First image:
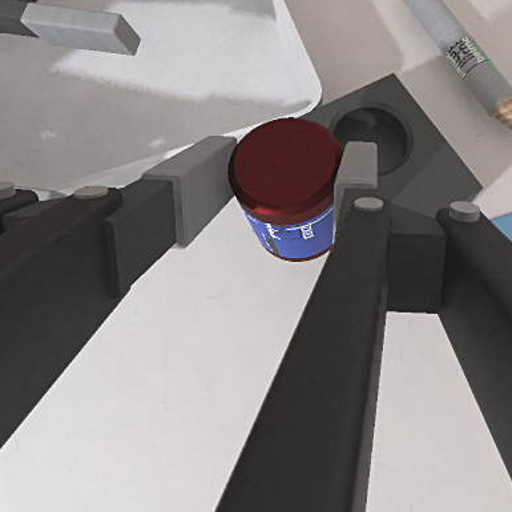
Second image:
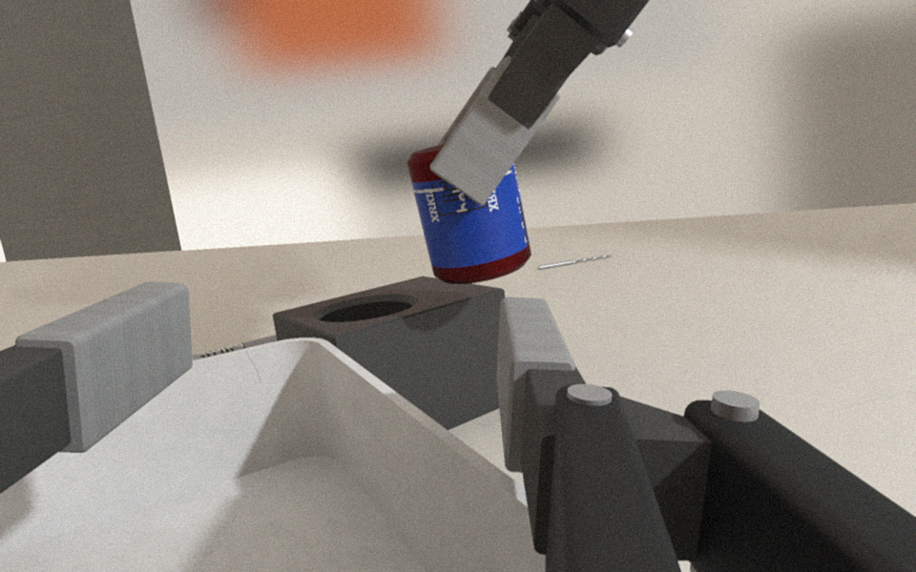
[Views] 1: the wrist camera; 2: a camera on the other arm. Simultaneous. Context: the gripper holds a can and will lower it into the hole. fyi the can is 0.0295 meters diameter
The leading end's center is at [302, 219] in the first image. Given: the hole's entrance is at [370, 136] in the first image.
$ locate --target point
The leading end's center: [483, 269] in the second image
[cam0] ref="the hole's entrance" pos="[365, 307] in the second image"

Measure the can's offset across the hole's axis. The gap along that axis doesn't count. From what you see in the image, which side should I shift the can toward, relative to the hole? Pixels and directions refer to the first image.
The right
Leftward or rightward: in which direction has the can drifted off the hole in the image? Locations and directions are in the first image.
Leftward
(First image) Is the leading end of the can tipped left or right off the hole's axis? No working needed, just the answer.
Right
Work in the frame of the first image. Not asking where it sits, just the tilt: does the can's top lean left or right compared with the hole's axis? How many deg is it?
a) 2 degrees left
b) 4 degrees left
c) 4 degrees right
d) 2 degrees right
b
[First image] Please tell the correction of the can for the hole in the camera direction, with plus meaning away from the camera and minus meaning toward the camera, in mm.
+38.4 mm
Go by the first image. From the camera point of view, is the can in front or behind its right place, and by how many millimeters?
In front, 38.4 mm
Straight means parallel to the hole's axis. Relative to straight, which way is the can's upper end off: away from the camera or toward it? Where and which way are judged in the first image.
Its upper end is off away from the camera.
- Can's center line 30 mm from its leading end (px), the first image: [289, 173]
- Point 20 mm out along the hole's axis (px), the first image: [375, 110]
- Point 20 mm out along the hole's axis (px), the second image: [356, 248]
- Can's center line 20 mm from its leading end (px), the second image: [469, 204]
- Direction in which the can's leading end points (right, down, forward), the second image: [0.21, 0.94, 0.27]
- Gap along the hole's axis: 11.9 mm
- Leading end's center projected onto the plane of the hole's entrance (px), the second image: [487, 308]
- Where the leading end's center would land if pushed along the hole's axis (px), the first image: [304, 229]
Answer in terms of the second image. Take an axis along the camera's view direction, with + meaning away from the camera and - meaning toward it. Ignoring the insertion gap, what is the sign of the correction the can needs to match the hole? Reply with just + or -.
+
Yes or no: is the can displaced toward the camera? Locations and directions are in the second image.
Yes
